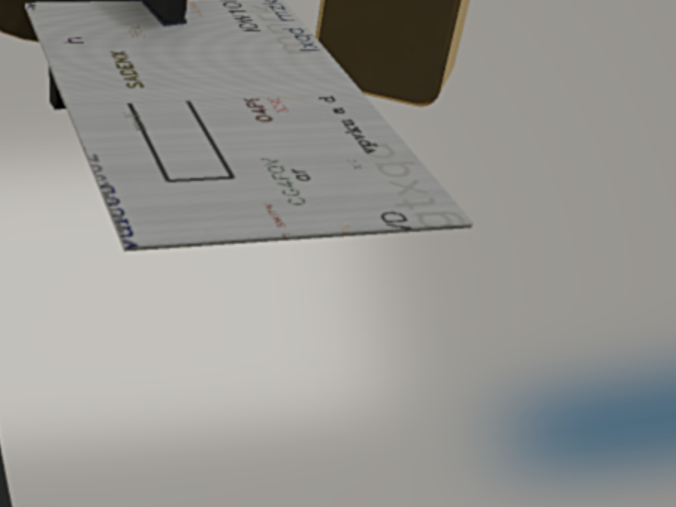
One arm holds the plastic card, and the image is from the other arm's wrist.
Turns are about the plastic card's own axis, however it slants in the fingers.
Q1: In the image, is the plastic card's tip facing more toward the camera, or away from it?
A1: Toward
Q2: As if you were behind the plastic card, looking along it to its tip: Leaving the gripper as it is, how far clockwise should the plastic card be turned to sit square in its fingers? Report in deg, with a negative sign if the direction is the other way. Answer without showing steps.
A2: +2.7
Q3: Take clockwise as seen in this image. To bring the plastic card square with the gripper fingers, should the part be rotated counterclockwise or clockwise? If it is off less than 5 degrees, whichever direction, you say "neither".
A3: neither
